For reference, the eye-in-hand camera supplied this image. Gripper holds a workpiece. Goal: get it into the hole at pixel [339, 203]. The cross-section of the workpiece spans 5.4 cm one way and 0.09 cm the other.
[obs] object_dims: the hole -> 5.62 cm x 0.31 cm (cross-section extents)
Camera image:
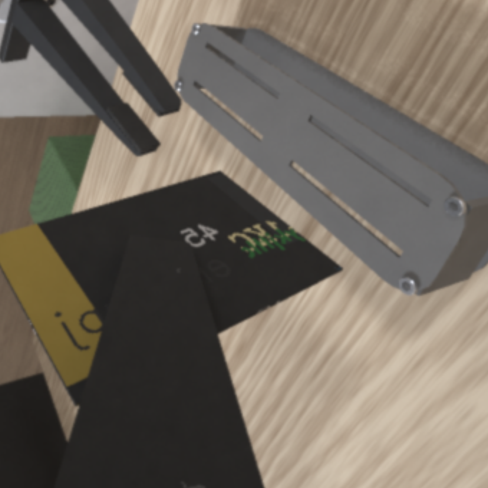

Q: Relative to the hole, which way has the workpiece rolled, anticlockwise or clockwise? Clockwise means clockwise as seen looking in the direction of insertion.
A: anticlockwise

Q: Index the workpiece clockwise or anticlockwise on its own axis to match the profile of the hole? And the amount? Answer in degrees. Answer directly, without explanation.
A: clockwise, 3 degrees

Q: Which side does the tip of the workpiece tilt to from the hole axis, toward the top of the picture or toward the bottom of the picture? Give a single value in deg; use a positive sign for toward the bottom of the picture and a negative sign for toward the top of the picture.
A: -8

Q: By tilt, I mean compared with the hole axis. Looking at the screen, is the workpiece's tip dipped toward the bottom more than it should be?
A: No

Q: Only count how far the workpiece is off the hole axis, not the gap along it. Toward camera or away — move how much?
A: 9.6 mm away from the camera.

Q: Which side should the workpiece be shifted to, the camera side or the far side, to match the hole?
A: The far side, 9.6 mm.

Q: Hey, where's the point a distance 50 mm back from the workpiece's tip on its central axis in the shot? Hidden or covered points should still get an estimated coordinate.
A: (148, 262)

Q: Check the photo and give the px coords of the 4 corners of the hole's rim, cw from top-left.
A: (291, 159), (403, 251), (399, 258), (288, 165)

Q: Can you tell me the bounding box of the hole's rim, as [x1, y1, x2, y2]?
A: [288, 159, 403, 258]

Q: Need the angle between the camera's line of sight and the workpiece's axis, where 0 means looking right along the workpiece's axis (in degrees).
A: 47 degrees

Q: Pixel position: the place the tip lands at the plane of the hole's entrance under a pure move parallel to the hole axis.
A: (360, 200)
